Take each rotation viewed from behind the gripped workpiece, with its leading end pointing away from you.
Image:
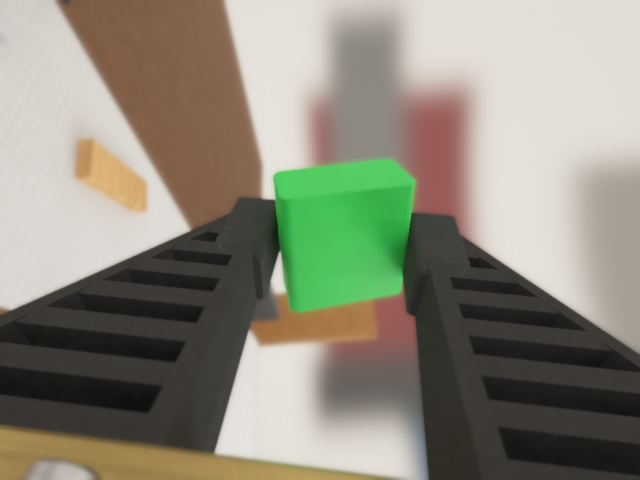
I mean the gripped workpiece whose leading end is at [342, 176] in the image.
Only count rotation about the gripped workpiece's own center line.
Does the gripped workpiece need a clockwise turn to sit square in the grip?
no

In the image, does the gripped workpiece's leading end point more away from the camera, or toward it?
toward
